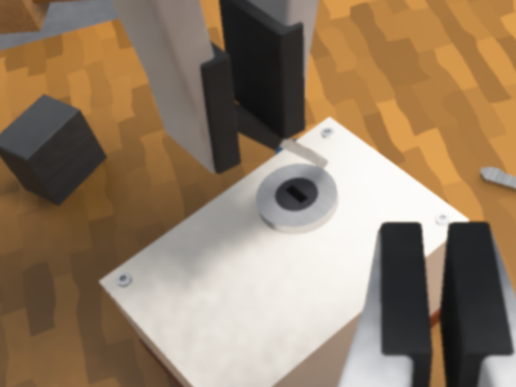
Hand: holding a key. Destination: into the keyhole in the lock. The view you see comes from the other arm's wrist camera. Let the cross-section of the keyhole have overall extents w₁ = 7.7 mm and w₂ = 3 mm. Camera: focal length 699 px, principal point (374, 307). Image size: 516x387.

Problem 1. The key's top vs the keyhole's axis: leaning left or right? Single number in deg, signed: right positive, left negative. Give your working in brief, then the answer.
Tip at (324, 162)
30 mm back along its center line: (264, 130)
If it were straight, that would be at (309, 84)
The difference has a component of 54.0 px left
At about 3.78 px/mm, that's 54.0 / 3.78 = 14.3 mm
Its top leans asin(14.3 / 30) = 28° that way, so its tip points right
Answer: -28
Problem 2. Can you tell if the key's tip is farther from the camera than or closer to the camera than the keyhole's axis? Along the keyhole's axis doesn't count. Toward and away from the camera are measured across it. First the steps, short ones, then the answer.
Tip at (324, 162), keyhole at (296, 194)
Gap along the axis ≈ 4.0 mm
Pushed straight in, it lands at (325, 171)
Its miss has a component of 16.5 px farther from the camera
Scale that way ≈ 2.49 px/mm
Offset = 16.5 / 2.49 = 6.6 mm
Answer: Farther
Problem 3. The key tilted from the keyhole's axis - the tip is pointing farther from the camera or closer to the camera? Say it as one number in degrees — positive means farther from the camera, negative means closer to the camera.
18
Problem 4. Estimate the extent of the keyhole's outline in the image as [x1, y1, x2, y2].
[284, 184, 308, 203]
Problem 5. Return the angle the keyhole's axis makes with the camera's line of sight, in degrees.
41°
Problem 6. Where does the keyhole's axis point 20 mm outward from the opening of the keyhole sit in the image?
(284, 147)
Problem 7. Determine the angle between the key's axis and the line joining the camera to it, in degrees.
36°
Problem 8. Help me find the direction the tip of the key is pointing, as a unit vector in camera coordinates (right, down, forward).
[0.46, 0.09, 0.88]
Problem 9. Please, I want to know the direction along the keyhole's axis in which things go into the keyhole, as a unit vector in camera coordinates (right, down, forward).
[0.07, 0.51, 0.86]
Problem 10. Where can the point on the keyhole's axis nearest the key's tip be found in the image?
(294, 185)
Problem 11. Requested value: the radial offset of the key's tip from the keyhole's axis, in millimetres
12.1 mm
